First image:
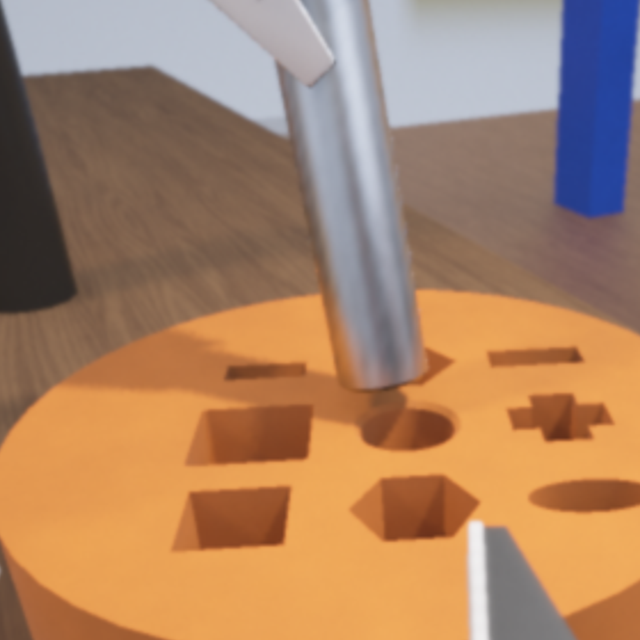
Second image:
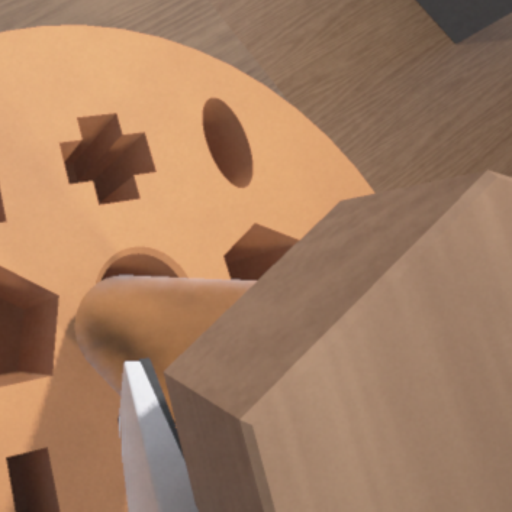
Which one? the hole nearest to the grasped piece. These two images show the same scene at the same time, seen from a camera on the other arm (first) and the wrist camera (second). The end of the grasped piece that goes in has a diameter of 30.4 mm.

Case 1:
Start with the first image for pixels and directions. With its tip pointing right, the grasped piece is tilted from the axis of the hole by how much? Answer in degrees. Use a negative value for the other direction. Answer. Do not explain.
+7

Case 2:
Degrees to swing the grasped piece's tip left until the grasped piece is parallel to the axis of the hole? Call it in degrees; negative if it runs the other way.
+7

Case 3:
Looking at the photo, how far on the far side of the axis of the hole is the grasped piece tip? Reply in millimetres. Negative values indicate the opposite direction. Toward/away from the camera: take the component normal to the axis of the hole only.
+13.4

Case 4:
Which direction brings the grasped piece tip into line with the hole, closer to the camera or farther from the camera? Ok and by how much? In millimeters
13.4 mm closer

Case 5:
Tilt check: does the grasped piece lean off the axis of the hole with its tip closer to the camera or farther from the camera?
Closer

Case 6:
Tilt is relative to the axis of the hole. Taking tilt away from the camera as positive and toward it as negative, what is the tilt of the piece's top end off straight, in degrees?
+11°
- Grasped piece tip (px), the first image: [384, 380]
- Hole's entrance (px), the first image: [407, 424]
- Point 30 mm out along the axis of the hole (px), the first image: [403, 339]
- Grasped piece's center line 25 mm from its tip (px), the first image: [370, 306]
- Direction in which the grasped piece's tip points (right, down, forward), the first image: [0.15, 0.93, 0.34]
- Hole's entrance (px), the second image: [145, 299]
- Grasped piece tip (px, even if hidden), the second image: [124, 326]
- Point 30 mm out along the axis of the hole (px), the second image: [190, 288]
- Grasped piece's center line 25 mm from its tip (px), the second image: [146, 336]
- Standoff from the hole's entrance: 9.9 mm
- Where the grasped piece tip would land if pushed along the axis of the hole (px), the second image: [112, 328]
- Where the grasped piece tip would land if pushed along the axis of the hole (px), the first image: [385, 407]
